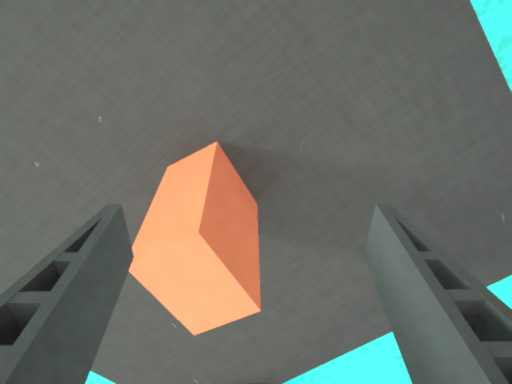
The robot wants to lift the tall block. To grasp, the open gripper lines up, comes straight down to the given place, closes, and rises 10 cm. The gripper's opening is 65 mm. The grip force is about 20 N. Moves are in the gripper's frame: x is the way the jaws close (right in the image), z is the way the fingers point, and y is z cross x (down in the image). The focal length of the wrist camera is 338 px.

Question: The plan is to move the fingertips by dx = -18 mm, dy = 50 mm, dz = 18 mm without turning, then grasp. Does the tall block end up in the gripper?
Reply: No.

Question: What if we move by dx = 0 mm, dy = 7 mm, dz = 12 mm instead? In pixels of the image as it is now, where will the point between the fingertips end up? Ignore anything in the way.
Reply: (249, 224)

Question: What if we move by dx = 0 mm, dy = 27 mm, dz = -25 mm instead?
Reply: (249, 379)

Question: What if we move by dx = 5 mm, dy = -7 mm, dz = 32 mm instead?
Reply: (262, 157)

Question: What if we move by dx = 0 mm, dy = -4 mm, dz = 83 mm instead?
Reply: (249, 113)
